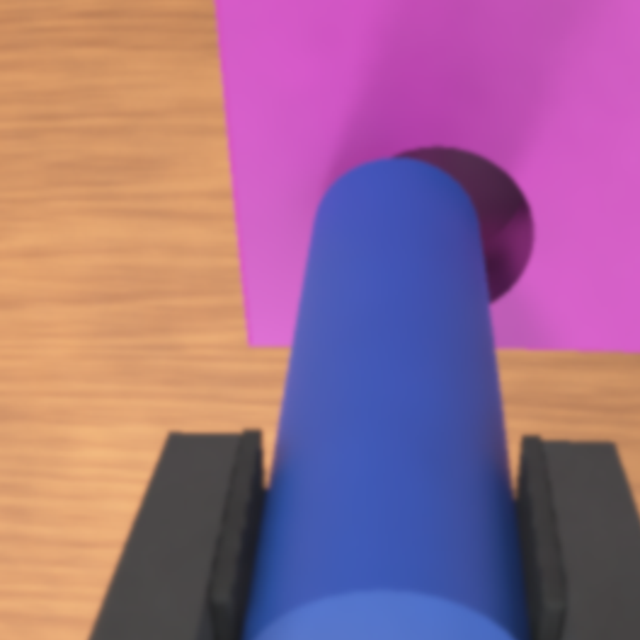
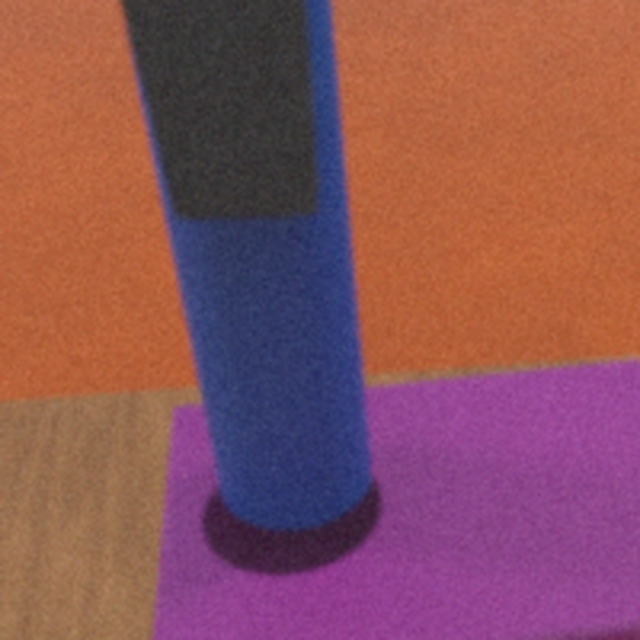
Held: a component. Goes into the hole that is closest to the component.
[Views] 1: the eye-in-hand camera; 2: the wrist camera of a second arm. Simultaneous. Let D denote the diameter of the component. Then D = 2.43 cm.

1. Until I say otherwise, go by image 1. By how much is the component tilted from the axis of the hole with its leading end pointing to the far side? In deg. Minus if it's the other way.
+1

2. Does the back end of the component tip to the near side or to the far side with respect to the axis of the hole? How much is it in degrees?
Near side, 1°

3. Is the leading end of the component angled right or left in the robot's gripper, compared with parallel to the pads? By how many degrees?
0°
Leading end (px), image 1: [395, 234]
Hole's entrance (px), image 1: [438, 235]
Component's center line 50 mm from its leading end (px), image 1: [391, 428]
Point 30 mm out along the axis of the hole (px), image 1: [435, 339]
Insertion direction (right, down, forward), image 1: [0.07, -0.63, 0.77]
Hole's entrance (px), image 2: [293, 509]
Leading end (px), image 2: [296, 475]
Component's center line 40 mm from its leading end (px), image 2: [268, 279]
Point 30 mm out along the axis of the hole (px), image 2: [267, 364]
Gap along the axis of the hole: 0.17 cm
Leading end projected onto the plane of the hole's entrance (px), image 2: [298, 482]
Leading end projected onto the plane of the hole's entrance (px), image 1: [396, 229]
